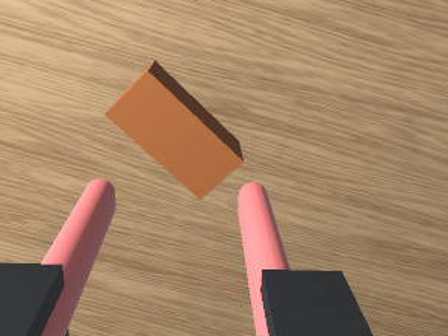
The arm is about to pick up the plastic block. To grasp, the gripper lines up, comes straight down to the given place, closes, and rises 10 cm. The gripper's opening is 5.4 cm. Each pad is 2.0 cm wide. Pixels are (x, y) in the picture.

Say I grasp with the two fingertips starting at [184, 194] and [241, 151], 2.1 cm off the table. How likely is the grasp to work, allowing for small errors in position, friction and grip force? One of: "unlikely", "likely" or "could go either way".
could go either way
